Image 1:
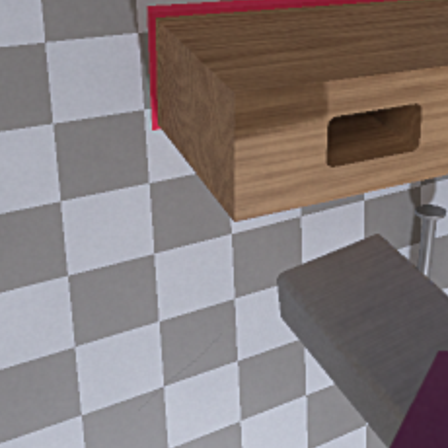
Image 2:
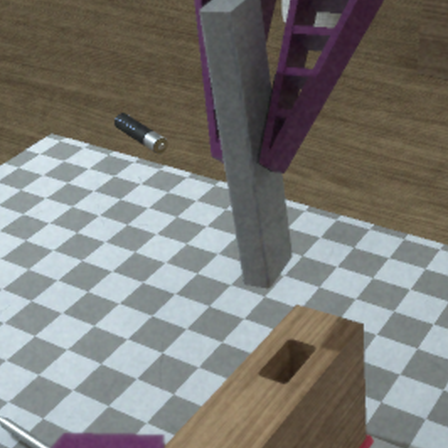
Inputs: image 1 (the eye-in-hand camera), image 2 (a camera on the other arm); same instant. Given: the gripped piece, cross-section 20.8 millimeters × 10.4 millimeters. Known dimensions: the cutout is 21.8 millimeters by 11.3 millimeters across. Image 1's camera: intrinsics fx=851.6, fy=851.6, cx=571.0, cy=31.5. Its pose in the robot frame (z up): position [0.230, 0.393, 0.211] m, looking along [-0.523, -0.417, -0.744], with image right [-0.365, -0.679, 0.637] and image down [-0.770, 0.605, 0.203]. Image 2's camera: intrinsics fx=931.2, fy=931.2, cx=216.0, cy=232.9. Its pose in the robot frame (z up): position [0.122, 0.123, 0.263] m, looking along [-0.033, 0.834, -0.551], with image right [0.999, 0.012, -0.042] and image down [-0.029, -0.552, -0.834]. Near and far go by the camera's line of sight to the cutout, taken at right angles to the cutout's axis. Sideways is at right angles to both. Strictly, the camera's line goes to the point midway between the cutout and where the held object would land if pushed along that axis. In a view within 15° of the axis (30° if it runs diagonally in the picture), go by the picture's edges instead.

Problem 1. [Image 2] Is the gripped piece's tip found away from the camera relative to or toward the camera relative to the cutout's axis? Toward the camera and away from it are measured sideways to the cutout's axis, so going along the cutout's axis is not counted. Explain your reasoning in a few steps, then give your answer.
Image 2: tip at (268, 269), cutout at (287, 360)
Image 1: tip at (332, 275), cutout at (375, 134)
Let g be the gap along the axis, d the offset away from image 2's camera, and s the offset to the right in image 2
s ≈ -3.9 mm
In image 2 it looks 31.7 mm out along the axis: 0.78 g + 0.63 d = 31.7
In image 1 it looks 24.9 mm across the axis (down is positive): 0.97 d - 0.24 s = 24.9
Solving: g = 20.7 mm, d = 24.7 mm
Answer: Away
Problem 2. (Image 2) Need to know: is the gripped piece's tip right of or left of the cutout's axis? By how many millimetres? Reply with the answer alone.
Left, 3.9 mm
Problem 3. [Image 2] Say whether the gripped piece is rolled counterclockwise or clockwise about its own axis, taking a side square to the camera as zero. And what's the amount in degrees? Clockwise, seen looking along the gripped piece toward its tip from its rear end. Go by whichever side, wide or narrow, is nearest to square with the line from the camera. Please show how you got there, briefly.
Across its tip, its midline runs from (254, 267) to (282, 271)
Square to the camera, that would run from (253, 271) to (283, 267)
So it's rolled about 29° clockwise
Answer: Clockwise, 29°
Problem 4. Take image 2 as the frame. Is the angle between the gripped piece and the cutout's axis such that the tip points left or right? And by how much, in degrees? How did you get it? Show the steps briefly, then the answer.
Tip at (268, 269)
50 mm back along its center line: (250, 141)
If it were straight, that would be at (256, 138)
The difference has a component of 6.6 px left
At about 3.15 px/mm, that's 6.6 / 3.15 = 2.1 mm
Its rear end leans asin(2.1 / 50) = 2° that way, so its tip points right
Answer: Right, 2°
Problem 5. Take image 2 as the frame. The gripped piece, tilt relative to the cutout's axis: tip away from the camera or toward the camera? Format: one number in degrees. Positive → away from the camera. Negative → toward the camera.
1
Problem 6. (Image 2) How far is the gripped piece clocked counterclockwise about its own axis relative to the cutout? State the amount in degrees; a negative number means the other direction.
7
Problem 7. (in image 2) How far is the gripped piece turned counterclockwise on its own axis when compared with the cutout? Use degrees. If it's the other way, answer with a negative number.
7
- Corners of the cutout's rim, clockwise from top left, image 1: (327, 117), (422, 102), (419, 150), (326, 168)
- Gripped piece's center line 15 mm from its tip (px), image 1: (373, 317)
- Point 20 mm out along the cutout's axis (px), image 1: (423, 171)
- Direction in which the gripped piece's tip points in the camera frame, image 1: [-0.66, -0.29, 0.69]
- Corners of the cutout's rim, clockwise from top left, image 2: (289, 338), (318, 347), (286, 385), (256, 374)
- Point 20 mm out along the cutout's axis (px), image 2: (283, 312)
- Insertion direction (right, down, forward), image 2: [0.10, 0.85, 0.51]
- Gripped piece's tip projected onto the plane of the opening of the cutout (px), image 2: (272, 317)
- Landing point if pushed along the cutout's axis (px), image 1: (288, 226)
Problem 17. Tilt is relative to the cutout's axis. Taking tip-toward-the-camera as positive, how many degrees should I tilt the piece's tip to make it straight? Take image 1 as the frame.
-3 degrees
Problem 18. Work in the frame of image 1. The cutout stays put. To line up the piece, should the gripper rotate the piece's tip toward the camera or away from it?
Rotate the tip 3° away from the camera.
